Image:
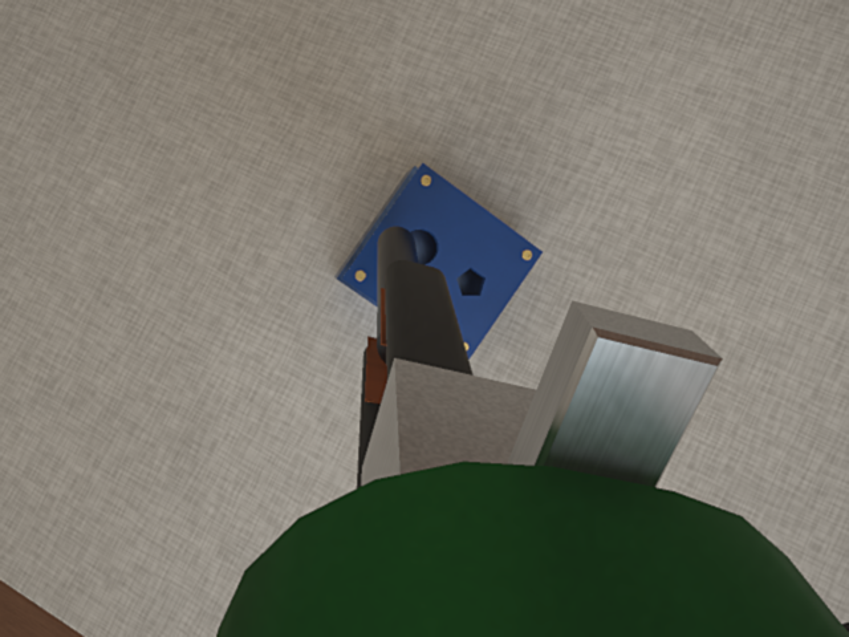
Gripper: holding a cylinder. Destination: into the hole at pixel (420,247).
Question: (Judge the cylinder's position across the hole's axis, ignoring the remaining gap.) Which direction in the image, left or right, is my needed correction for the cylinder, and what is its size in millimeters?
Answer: Right, 12.6 mm
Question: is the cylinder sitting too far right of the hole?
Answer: no
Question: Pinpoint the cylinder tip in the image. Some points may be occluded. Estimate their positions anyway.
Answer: x=396, y=243
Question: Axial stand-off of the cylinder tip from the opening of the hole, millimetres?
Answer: Unclear when looking along the axis: about 12 to 40 mm. A side view would help.
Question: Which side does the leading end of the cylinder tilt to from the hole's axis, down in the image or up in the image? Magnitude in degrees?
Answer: Up, 19 degrees
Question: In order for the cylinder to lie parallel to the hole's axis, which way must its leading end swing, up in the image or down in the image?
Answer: Down
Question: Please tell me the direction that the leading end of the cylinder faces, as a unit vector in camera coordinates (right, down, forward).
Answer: [-0.07, -0.40, 0.91]
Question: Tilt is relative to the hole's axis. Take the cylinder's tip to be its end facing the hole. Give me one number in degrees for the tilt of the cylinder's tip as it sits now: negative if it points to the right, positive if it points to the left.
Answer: -4°
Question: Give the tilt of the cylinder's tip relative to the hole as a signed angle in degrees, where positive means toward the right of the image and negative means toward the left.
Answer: +4°
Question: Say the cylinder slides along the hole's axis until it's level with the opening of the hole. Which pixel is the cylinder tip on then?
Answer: x=391, y=245
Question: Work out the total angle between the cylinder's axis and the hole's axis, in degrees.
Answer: 20 degrees
